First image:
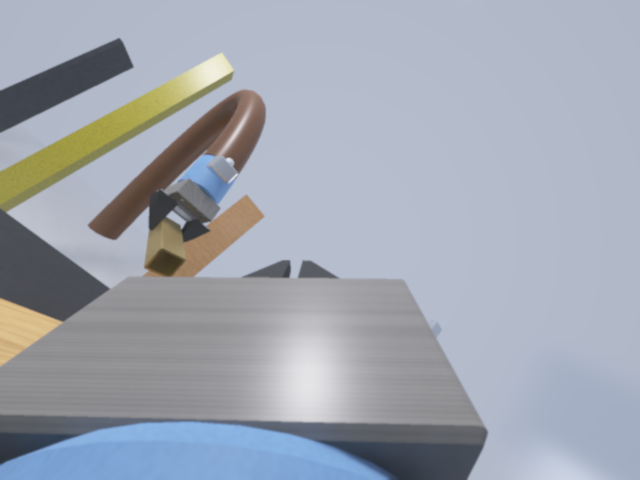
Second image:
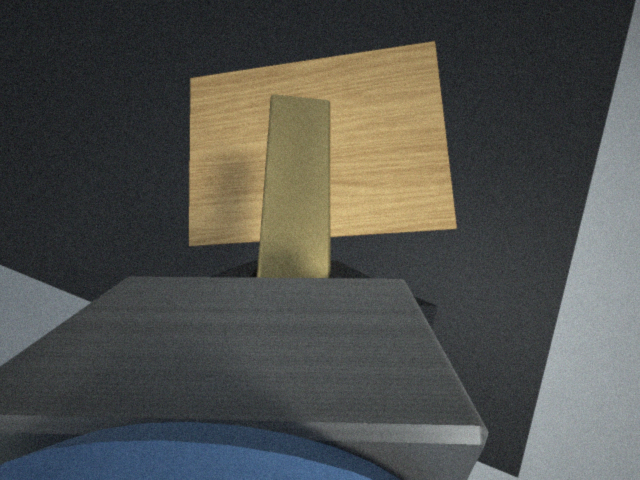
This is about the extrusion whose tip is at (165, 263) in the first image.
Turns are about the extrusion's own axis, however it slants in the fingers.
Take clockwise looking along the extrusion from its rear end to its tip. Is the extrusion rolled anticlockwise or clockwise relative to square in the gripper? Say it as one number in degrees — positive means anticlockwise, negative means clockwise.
-8

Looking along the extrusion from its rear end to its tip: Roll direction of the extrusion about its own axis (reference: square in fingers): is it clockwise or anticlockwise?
Clockwise

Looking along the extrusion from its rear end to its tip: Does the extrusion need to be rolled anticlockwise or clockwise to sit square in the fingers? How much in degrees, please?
8° anticlockwise

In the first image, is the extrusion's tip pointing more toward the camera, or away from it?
Toward
